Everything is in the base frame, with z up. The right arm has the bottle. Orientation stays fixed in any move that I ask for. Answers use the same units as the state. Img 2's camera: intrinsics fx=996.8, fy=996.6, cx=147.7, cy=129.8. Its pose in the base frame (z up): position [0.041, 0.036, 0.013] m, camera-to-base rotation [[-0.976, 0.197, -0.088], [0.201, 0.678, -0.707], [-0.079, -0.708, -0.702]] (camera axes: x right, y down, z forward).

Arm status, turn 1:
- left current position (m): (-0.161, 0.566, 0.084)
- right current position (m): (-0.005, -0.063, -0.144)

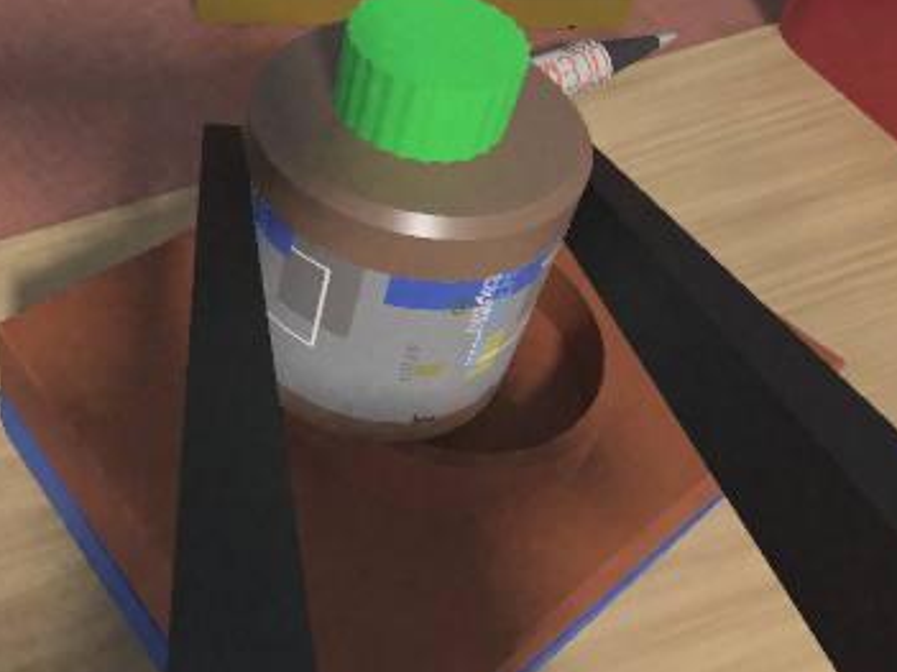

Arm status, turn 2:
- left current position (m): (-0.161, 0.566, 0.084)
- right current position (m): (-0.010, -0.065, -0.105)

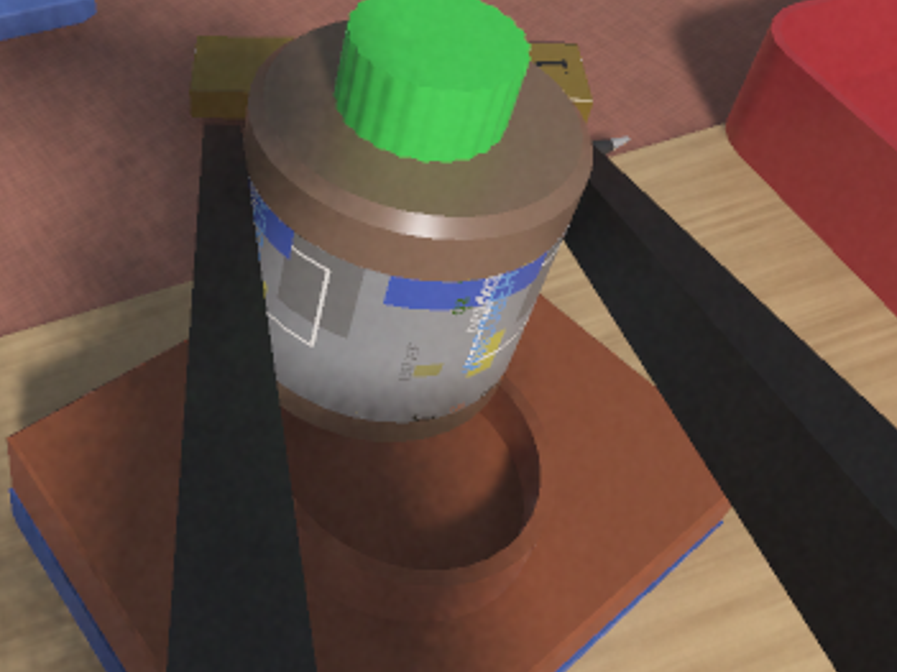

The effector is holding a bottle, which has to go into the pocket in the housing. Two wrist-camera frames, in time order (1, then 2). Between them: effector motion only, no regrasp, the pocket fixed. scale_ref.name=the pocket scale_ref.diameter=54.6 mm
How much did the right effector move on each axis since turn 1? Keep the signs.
(-0.005, -0.002, 0.039)

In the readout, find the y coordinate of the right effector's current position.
-0.065
